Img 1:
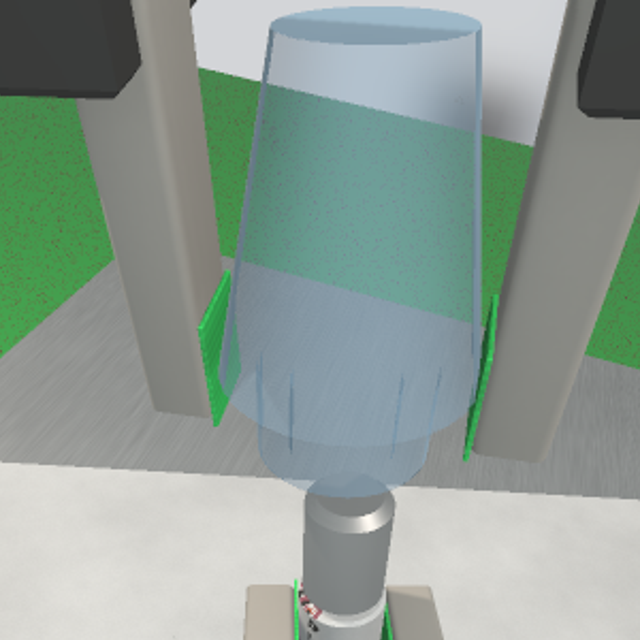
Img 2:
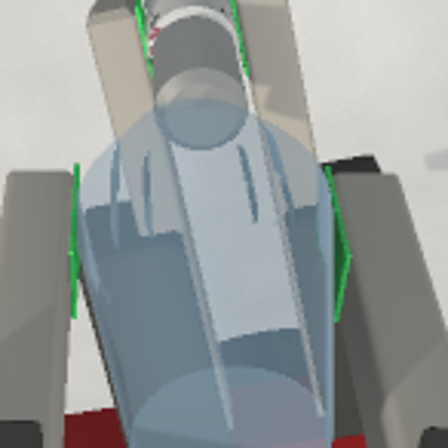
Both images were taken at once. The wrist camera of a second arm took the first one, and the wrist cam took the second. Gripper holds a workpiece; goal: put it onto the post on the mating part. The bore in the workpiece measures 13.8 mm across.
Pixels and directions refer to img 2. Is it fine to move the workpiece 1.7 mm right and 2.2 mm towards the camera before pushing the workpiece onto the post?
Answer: Yes. It's already straight, so go ahead.
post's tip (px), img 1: [350, 493]
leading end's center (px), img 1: [341, 443]
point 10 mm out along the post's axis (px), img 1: [355, 437]
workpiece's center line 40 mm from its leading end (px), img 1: [368, 98]
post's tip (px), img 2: [201, 115]
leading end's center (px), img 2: [195, 171]
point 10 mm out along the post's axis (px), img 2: [207, 153]
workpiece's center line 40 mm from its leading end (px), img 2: [224, 395]
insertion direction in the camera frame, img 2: [0.03, -0.47, 0.88]
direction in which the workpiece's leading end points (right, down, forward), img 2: [0.03, -0.47, 0.88]
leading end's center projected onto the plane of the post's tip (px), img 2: [191, 130]
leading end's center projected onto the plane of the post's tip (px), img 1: [337, 502]

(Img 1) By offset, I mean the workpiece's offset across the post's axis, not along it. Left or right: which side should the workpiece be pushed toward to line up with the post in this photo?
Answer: right

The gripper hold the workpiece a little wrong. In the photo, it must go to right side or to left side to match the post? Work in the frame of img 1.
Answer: Right side
